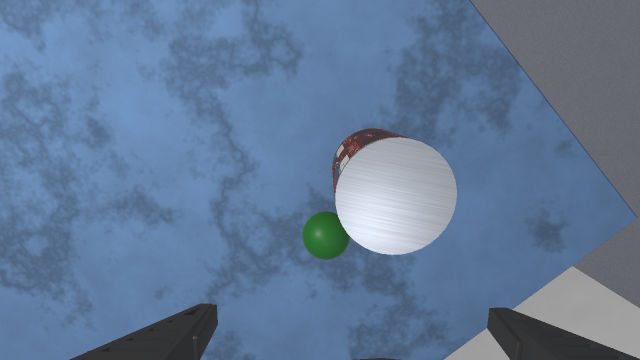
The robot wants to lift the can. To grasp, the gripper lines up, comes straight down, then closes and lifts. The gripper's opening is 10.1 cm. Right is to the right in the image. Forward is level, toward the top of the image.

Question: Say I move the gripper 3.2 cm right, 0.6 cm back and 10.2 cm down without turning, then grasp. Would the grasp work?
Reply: No.

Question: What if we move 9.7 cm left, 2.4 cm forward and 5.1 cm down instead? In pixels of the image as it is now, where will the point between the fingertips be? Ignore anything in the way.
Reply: (158, 211)

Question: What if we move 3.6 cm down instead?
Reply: (345, 270)
